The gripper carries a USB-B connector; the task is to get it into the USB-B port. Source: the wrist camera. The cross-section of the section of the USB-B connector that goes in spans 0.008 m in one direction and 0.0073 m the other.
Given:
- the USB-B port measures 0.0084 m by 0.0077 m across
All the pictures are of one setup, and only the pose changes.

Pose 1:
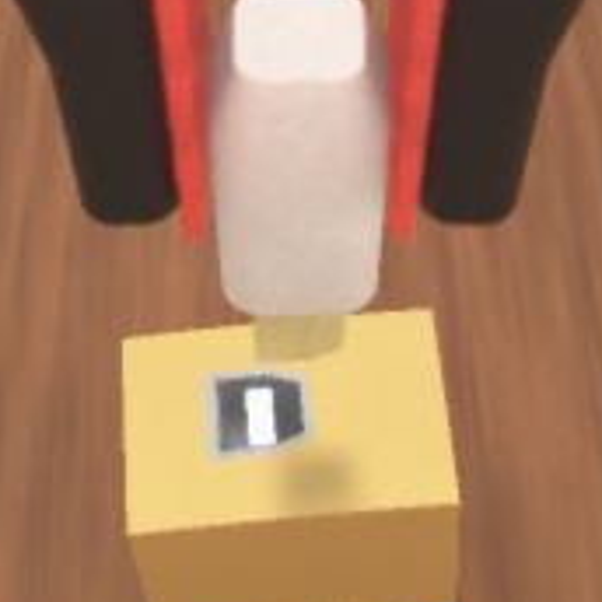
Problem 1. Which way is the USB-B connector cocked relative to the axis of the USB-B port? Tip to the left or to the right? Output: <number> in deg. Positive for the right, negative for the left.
-2
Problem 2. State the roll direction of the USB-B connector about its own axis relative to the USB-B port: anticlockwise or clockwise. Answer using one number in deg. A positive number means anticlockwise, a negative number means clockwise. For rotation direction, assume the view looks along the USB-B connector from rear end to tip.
-4
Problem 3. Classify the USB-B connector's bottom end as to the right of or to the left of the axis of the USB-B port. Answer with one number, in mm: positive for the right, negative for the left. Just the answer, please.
4.4
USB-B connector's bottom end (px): (298, 321)
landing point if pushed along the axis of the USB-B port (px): (307, 403)
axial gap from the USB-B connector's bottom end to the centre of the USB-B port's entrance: 11.8 mm

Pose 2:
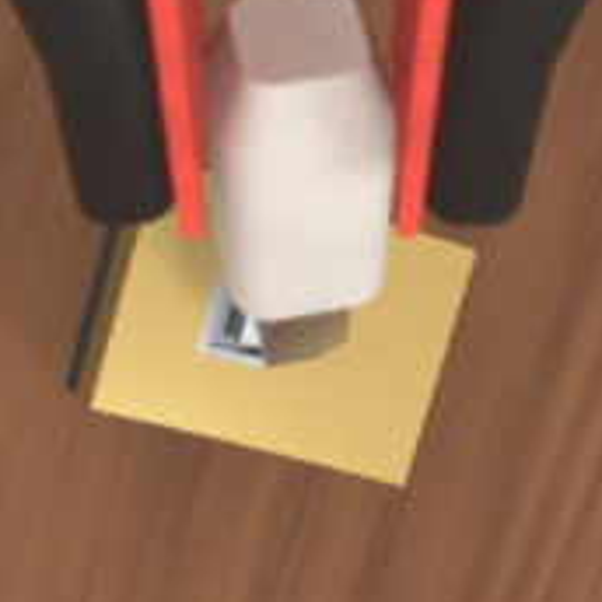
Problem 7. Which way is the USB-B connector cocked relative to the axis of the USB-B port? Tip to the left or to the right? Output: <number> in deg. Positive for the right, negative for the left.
9
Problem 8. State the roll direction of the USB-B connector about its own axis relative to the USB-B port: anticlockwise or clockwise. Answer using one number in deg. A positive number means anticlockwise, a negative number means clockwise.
25
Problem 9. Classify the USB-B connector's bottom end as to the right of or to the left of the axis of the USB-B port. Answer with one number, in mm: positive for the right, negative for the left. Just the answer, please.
2.2
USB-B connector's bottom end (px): (298, 321)
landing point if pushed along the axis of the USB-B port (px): (288, 318)
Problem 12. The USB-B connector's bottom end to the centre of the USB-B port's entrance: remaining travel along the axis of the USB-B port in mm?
Hard to tell from nearly end-on: roughly 2 to 19 mm. A look from the side would help.

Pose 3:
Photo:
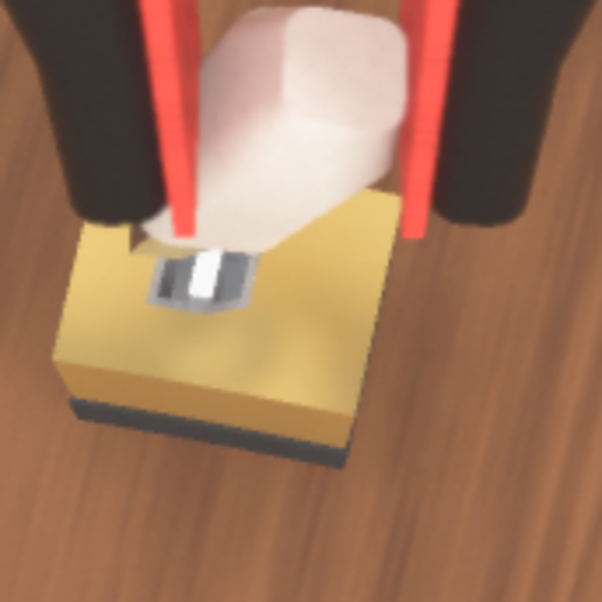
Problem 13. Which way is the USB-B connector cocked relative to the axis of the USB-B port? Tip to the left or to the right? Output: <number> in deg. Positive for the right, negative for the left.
-17
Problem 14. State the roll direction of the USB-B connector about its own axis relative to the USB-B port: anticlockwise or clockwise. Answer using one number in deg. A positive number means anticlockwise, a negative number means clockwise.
10
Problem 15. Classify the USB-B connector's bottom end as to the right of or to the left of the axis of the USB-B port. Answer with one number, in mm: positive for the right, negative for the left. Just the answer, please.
-2.4
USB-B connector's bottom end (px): (172, 215)
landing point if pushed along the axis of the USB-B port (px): (181, 269)
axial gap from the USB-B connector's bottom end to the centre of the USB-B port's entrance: 17.4 mm

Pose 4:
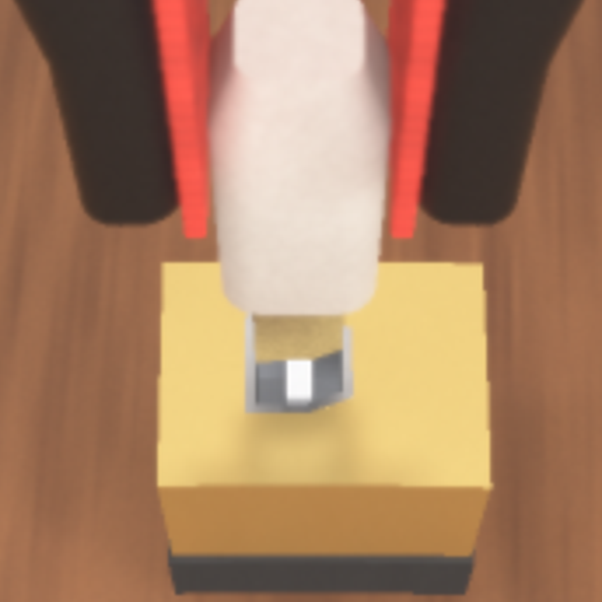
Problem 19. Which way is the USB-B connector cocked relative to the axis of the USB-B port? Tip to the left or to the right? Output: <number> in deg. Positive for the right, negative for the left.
0
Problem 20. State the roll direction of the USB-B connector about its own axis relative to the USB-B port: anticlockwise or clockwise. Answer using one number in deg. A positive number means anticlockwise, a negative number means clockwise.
0
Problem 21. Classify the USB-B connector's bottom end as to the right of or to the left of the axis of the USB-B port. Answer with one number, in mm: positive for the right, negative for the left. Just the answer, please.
0.0
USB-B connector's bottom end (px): (298, 321)
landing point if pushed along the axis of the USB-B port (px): (298, 362)
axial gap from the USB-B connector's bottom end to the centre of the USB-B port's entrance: 8.1 mm

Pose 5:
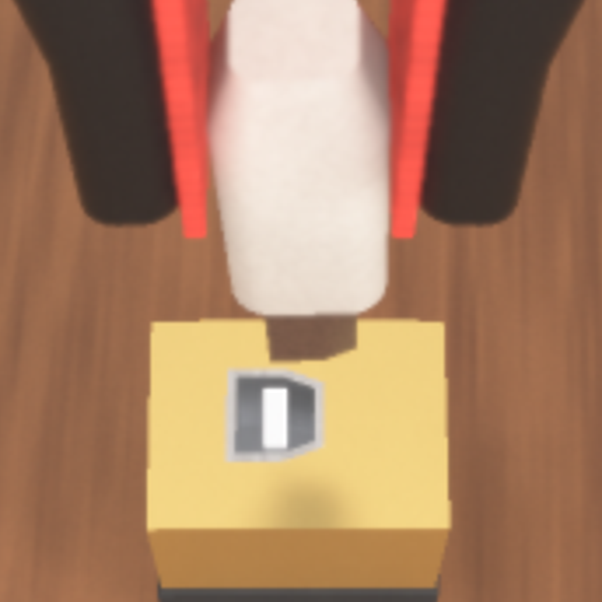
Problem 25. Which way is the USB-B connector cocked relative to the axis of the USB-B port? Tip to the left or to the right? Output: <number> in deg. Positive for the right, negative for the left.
2
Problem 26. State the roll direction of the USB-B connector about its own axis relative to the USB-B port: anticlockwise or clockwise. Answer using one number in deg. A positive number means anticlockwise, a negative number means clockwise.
0
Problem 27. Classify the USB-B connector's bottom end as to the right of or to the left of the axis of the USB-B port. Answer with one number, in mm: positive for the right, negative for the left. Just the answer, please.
3.5
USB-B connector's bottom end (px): (313, 321)
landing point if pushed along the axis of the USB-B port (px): (311, 429)
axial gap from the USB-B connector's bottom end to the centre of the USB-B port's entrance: 23.2 mm

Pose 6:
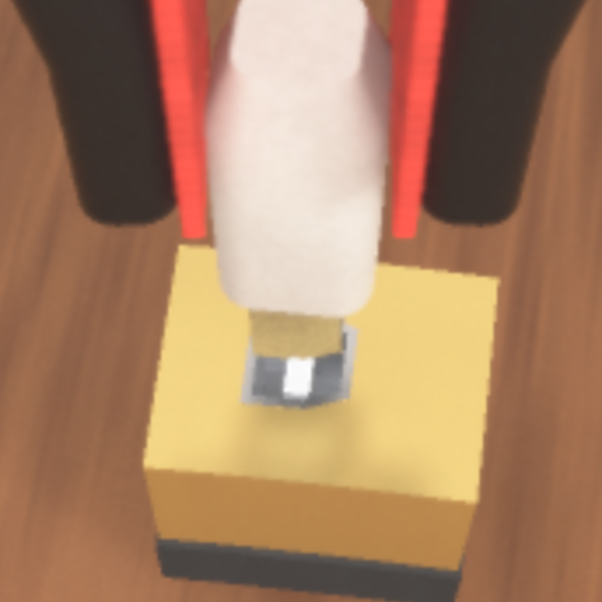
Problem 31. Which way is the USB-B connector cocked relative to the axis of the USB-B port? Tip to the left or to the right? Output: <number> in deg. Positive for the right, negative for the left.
0
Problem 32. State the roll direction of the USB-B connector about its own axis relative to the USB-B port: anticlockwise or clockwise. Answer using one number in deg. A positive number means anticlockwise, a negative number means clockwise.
0
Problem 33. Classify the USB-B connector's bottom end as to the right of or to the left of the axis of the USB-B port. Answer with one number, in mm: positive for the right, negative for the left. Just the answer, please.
0.0
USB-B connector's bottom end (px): (300, 319)
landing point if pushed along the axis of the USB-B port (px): (300, 356)
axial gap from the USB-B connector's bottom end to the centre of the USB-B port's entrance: 7.1 mm

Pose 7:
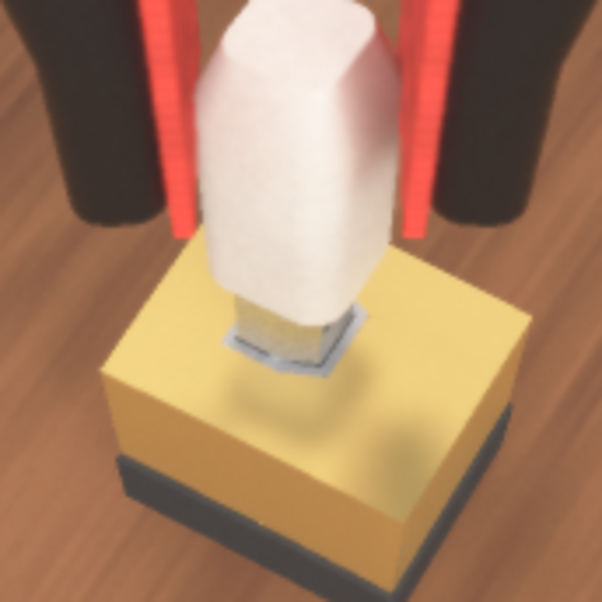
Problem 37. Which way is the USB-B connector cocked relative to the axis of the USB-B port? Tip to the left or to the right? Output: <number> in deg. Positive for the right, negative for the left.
0
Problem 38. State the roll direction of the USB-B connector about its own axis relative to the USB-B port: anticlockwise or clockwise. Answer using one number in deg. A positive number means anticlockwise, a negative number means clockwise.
0
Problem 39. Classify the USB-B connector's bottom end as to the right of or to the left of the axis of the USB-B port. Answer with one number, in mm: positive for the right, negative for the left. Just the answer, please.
0.0
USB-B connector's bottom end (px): (299, 321)
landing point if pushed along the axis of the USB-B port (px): (299, 322)
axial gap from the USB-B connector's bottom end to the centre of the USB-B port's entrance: 0.2 mm
